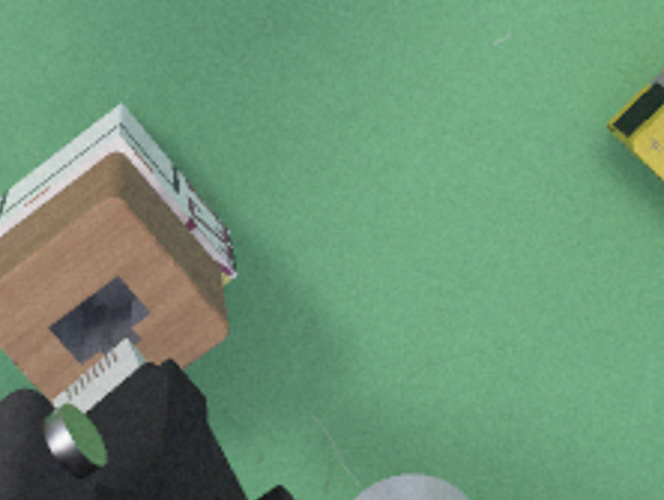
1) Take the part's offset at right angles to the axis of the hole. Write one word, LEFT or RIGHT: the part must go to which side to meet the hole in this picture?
LEFT

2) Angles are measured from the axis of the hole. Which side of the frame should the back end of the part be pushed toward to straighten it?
Left

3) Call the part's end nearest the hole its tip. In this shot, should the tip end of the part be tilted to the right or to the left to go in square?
It should be tilted to the right.

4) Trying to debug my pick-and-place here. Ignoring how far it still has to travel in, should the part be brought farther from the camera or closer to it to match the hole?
Closer

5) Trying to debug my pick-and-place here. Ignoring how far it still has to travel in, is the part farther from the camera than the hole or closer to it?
Farther

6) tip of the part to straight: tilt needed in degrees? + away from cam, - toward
-8°

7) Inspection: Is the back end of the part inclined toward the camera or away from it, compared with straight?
The back end is inclined 8° toward the camera.
